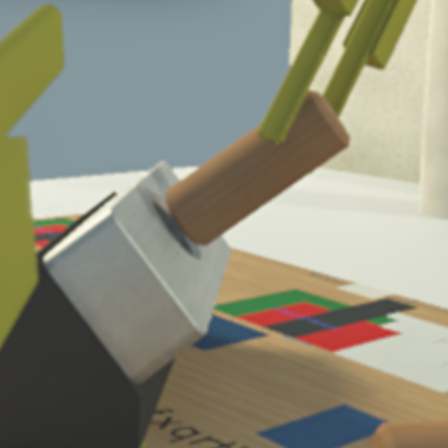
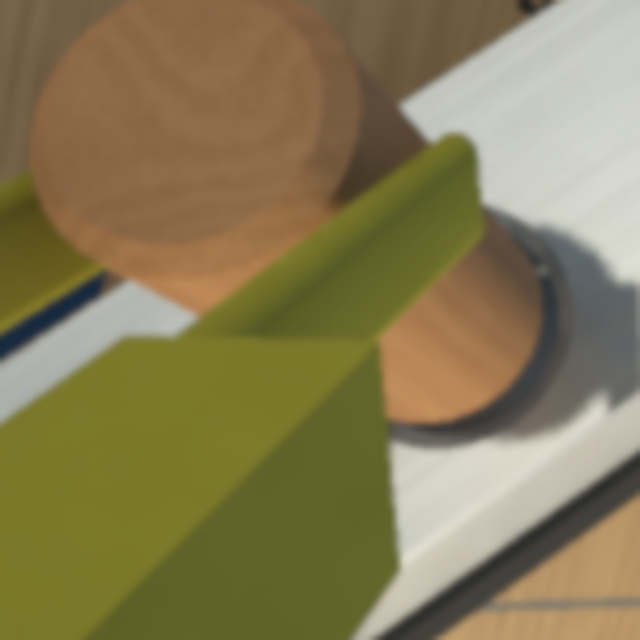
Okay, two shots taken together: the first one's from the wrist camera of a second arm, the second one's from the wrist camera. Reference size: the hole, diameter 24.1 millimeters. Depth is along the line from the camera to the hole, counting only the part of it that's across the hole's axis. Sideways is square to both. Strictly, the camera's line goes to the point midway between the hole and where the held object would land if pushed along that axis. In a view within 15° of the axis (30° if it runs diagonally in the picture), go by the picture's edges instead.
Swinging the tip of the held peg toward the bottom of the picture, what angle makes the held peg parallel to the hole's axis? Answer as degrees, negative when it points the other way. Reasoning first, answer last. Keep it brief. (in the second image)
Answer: Tip at (438, 319)
50 mm back along its center line: (256, 173)
If it were straight, that would be at (227, 212)
The difference has a component of 48.2 px toward the top of the picture
At about 12.94 px/mm, that's 48.2 / 12.94 = 3.7 mm
Its back end leans asin(3.7 / 50) = 4° that way, so its tip points toward the bottom of the picture
Answer: -4
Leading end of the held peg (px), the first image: (183, 220)
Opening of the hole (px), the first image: (176, 225)
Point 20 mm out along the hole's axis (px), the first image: (223, 190)
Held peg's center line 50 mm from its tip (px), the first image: (302, 136)
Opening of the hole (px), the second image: (447, 323)
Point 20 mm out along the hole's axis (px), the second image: (381, 289)
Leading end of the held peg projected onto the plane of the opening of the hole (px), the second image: (446, 324)
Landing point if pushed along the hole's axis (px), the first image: (176, 225)
